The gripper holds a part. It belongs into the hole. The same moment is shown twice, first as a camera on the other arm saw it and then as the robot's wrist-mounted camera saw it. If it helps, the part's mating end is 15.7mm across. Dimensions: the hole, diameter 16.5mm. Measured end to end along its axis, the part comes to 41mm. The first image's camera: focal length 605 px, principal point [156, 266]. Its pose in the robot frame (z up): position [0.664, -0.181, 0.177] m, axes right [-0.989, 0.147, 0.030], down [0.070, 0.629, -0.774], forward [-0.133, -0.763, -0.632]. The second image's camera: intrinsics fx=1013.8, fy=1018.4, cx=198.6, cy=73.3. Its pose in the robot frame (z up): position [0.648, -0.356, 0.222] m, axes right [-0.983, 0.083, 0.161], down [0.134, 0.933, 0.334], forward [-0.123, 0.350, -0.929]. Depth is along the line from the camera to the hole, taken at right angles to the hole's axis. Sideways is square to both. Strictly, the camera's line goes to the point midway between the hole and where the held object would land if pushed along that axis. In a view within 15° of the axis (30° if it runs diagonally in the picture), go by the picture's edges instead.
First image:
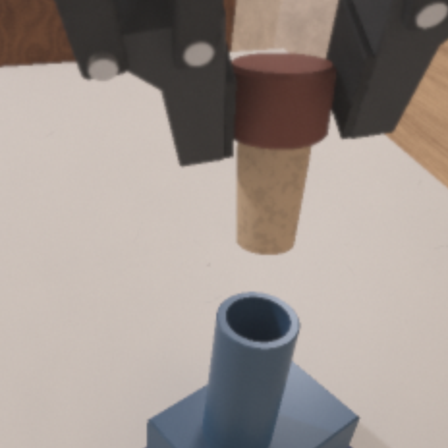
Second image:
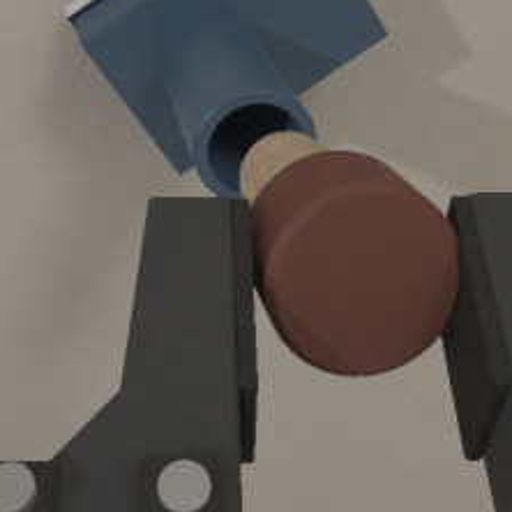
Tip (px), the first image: [265, 241]
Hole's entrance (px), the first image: [258, 318]
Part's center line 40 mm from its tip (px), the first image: [281, 66]
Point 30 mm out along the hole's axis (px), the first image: [276, 220]
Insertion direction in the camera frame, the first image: [-0.03, 0.77, 0.63]
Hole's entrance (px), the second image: [256, 149]
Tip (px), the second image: [285, 177]
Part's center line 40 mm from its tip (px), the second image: [365, 281]
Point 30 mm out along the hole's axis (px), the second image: [302, 237]
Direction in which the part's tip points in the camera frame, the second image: [-0.13, -0.18, 0.98]
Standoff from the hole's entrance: 20.7 mm
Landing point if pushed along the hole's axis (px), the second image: [255, 122]
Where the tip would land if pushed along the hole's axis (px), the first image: [253, 305]
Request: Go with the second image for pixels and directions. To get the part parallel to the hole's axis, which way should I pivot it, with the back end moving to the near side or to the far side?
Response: Far side
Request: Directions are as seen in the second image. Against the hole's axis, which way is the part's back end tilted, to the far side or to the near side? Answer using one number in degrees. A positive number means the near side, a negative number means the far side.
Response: 9
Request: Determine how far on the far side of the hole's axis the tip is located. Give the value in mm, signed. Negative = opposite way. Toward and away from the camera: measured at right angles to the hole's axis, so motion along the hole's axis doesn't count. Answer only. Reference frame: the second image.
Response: -4.4
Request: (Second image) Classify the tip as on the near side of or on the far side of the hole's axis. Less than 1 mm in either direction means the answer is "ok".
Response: Near side
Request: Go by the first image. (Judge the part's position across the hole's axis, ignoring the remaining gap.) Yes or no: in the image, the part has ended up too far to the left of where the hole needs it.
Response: Yes
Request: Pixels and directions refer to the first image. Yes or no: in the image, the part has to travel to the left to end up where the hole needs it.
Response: No
